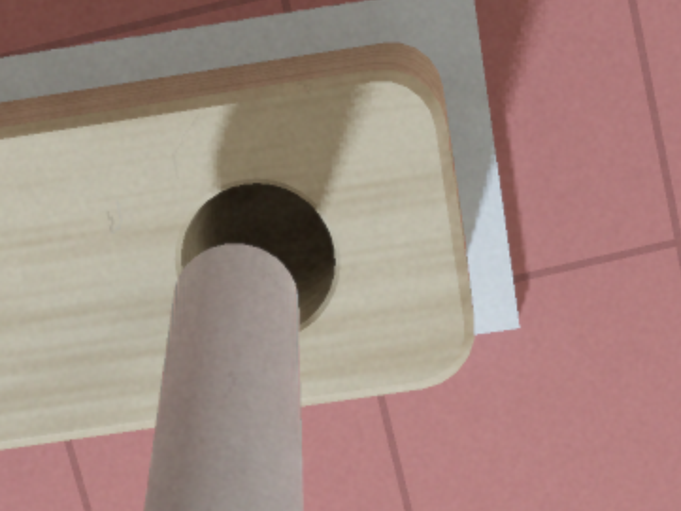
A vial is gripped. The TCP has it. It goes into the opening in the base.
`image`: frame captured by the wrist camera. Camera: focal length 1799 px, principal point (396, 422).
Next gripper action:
Tilt the vial's rear end 4.4° to the left and 11.2° toward the top of the picture, pivoting on its tip. Move the vial 1.4 mm to the right and 2.2 mm toward the top of the picture. Then slide it straight in.
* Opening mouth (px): (257, 261)
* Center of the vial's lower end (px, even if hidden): (236, 298)
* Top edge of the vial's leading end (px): (234, 246)
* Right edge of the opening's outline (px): (335, 261)
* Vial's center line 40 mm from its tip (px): (225, 489)
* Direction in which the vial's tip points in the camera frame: [-0.06, -0.44, 0.89]

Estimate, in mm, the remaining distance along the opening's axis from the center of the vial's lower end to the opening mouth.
Hard to tell from nearly end-on: about 0 to 19 mm. A side view would settle it.
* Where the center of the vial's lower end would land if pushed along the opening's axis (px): (245, 281)
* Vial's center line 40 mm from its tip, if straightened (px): (183, 397)
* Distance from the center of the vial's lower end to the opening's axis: 2.6 mm
